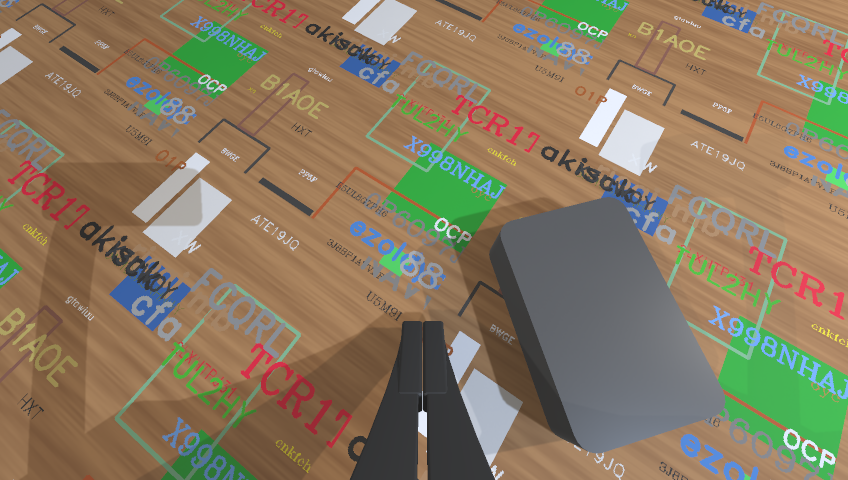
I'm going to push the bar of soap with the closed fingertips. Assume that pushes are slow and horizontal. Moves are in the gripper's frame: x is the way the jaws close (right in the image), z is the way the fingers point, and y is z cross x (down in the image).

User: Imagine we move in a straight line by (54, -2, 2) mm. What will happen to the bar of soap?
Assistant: It slides along with almost no turn.
